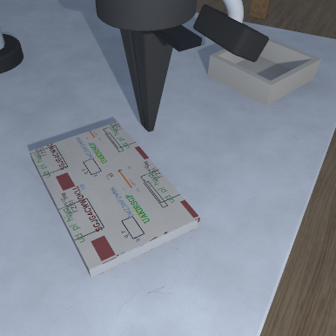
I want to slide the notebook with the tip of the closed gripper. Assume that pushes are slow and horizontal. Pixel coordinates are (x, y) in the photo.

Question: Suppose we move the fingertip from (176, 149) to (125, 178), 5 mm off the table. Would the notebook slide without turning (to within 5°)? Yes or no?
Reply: Yes
